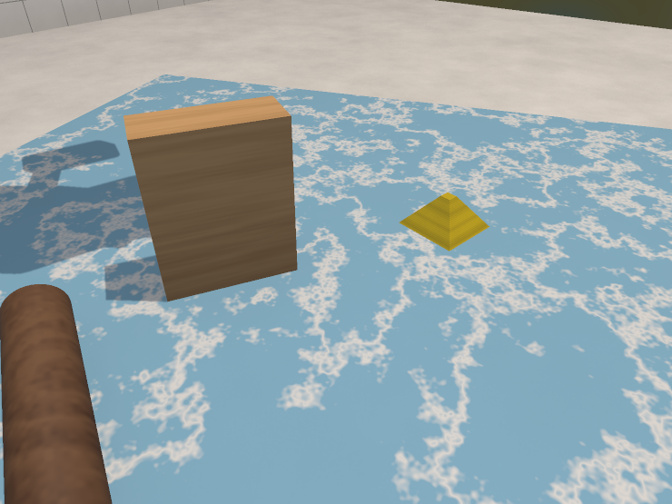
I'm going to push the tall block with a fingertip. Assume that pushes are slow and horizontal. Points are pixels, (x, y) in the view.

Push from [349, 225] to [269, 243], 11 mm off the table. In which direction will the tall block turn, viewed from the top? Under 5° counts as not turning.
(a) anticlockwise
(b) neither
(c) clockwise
b
